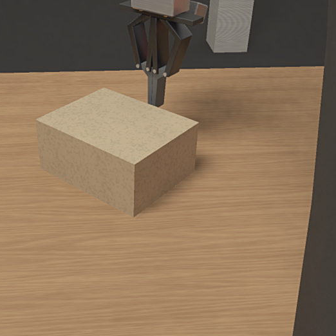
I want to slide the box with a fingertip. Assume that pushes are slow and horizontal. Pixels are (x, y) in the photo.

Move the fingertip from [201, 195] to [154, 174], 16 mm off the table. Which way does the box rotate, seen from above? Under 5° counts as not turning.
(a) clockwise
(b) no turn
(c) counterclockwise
b
